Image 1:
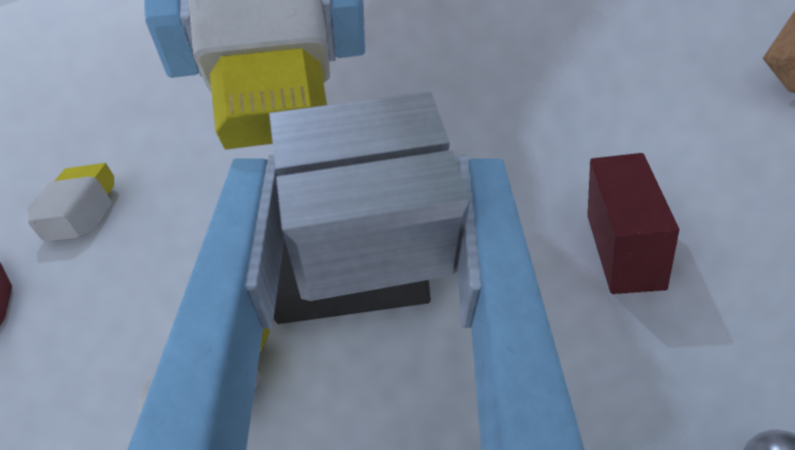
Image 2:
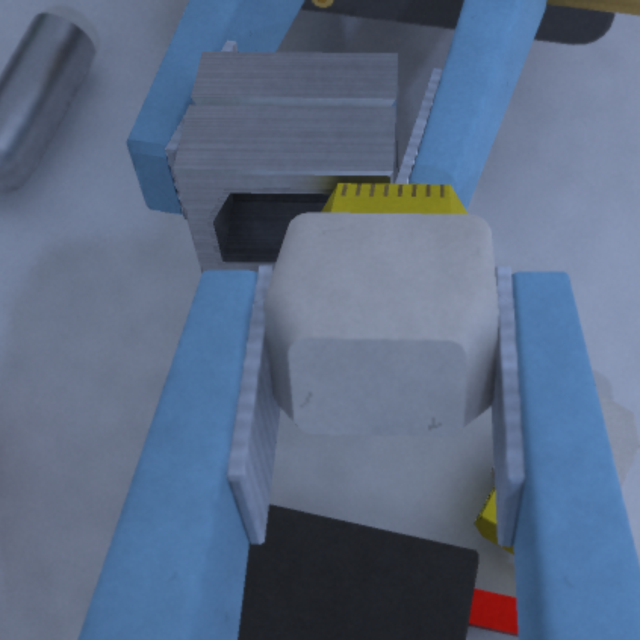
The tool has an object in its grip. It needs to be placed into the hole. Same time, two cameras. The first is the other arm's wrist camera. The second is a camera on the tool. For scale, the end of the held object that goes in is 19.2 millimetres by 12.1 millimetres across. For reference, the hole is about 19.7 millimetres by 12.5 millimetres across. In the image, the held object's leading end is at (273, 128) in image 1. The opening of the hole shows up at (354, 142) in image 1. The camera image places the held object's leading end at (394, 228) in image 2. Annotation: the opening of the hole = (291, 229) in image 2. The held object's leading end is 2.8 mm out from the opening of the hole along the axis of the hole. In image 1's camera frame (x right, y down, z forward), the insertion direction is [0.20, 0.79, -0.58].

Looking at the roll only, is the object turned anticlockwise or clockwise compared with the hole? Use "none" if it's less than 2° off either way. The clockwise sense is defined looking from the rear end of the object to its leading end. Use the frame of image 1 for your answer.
none

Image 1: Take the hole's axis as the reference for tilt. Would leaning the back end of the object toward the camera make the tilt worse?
Yes

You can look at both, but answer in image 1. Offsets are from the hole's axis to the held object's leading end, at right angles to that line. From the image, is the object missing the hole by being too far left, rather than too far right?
Yes

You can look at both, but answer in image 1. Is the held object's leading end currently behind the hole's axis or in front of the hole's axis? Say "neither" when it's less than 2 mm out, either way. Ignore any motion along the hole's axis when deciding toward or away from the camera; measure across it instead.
In front

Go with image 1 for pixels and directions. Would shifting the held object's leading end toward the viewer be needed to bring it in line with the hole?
No

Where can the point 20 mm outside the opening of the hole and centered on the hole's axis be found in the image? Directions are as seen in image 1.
(338, 70)

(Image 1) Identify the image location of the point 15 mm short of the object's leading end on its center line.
(264, 53)

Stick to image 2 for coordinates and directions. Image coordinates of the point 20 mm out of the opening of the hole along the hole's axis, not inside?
(275, 354)

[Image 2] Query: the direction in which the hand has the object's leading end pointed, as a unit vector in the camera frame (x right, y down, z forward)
[0.03, -0.56, 0.83]

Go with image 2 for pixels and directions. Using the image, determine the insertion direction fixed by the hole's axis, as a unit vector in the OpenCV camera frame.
[0.02, -0.81, 0.59]

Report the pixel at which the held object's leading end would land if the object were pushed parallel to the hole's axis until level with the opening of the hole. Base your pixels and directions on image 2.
(395, 212)

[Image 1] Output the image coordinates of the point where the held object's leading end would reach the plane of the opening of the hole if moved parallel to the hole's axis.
(275, 140)
